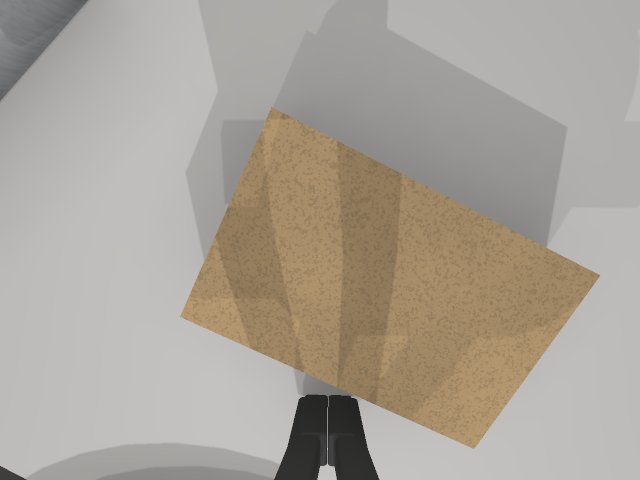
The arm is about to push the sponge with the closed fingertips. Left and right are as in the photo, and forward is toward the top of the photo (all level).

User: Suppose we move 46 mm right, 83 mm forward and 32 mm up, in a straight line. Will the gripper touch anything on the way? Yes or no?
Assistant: Yes

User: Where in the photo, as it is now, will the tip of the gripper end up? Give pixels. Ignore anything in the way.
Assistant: (493, 234)
